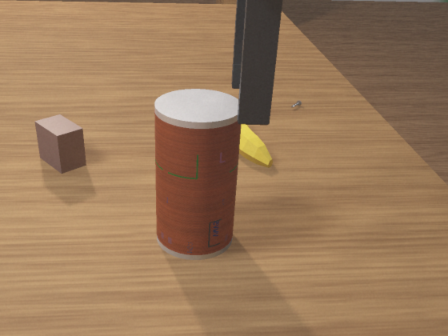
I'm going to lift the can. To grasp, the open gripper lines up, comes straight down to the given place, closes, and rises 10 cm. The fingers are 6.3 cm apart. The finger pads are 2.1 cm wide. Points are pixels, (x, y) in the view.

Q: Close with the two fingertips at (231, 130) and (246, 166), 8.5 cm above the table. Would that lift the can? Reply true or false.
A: false
